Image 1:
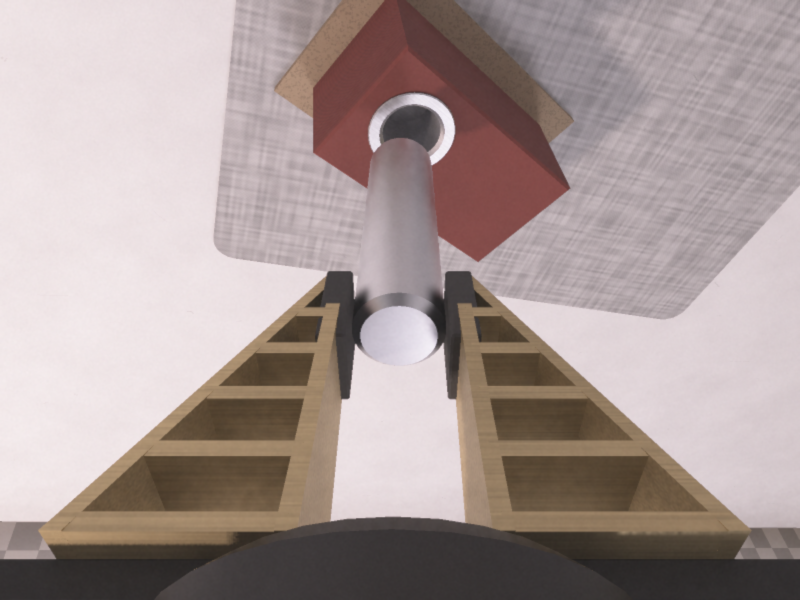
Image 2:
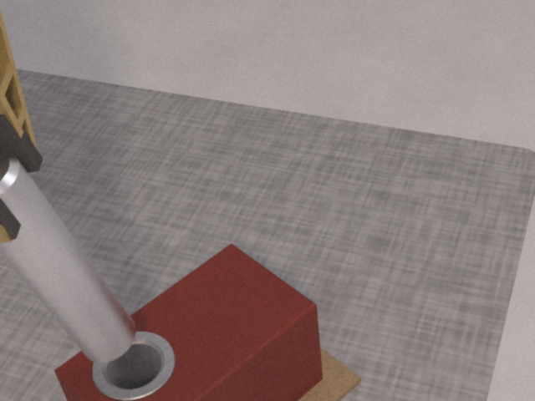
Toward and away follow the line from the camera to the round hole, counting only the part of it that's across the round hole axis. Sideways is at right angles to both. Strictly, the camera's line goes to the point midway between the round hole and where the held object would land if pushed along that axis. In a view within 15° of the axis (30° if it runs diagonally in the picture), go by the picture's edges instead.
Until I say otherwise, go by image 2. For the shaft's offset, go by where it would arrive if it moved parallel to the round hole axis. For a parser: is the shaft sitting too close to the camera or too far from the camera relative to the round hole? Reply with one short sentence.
It is too close to the camera.
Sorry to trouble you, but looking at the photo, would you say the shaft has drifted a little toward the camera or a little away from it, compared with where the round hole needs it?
toward
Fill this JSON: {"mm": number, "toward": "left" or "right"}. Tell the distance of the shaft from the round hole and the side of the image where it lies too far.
{"mm": 4.8, "toward": "left"}
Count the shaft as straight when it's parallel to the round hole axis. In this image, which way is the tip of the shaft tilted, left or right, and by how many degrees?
Right, 12 degrees
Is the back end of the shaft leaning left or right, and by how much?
Left, 12°
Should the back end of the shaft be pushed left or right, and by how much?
Right, 12°
